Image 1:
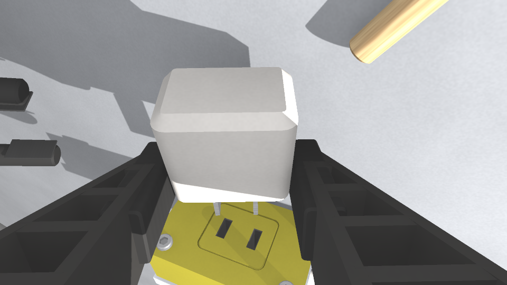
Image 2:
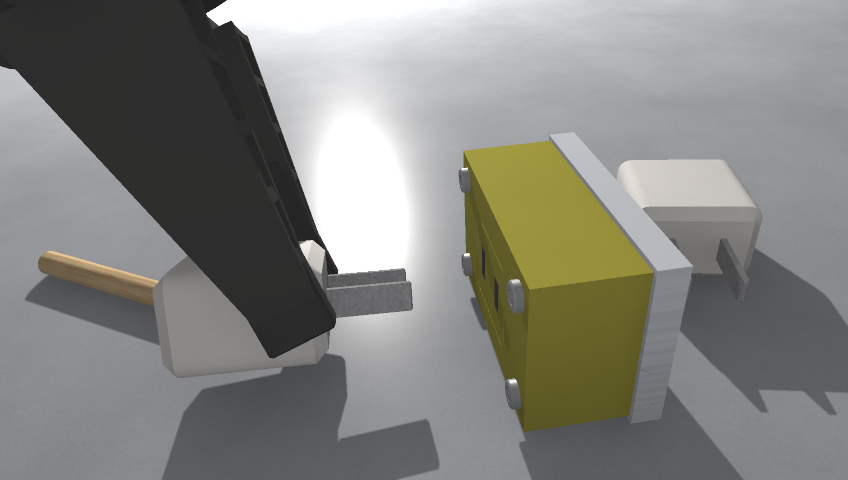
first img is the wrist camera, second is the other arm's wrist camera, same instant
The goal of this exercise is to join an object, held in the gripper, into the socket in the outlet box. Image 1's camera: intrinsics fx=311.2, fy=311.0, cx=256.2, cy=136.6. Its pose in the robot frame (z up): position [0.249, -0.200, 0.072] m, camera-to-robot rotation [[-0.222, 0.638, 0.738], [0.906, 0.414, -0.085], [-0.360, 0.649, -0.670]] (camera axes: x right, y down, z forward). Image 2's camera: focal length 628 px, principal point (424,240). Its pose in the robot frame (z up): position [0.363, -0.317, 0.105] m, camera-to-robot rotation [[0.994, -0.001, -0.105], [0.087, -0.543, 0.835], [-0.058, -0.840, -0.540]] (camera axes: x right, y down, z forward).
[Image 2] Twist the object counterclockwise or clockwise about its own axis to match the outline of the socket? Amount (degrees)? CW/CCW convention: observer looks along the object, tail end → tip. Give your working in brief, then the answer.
Across its tip, its midline runs from (408,274) to (409,301)
Matched to the socket, that would run from (408,276) to (409,299)
So it's rolled about 22° counterclockwise
Answer: clockwise, 22°
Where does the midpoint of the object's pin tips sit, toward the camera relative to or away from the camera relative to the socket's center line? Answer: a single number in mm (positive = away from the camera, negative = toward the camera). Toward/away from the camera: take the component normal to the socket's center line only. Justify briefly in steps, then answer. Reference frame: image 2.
Image 2: tip at (409,288), socket at (489,278)
Image 1: tip at (237,207), socket at (239,233)
Let g be the gap along the axis, d the offset away from image 2's camera, and s the offset downward in image 2
s ≈ -0.3 mm
In image 2 it looks 18.3 mm out along the axis: 0.98 g + 0.18 d = 18.3
In image 1 it looks -0.2 mm across the axis (right is positive): 0.98 d - 0.18 s = -0.2
Solving: g = 18.7 mm, d = -0.3 mm
Answer: -0.3
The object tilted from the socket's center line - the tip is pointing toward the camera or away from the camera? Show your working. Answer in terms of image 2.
If it were straight, the object would be seen about 87° from end-on
It's seen about 85° from end-on
Its tail end leans 87 - 85 = 2° toward the camera, so its tip points away from the camera
Answer: away
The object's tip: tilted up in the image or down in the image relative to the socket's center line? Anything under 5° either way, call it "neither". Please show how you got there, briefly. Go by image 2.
Tip at (409,288)
50 mm back along its center line: (181,309)
If it were straight, that would be at (183,318)
The difference has a component of 8.9 px up in the image
At about 4.58 px/mm, that's 8.9 / 4.58 = 1.9 mm
Its tail end leans asin(1.9 / 50) = 2° that way, so its tip points down in the image
Answer: neither
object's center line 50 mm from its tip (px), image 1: (225,92)
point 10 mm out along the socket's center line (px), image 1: (238,219)
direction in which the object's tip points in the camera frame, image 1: [0.01, 0.68, 0.73]
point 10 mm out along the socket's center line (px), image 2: (446,284)
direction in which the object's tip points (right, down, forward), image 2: [0.99, -0.08, 0.11]
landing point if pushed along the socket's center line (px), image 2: (489,277)
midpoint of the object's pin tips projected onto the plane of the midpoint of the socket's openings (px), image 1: (238,234)
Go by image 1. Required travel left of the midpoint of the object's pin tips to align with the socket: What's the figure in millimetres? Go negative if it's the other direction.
-0.2
